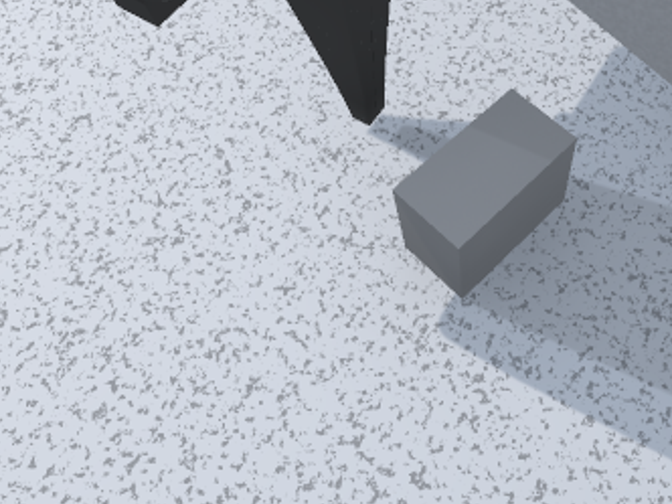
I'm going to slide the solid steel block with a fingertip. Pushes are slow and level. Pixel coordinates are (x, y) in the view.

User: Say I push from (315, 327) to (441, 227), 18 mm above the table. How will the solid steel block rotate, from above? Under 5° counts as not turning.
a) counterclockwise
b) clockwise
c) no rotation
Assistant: c
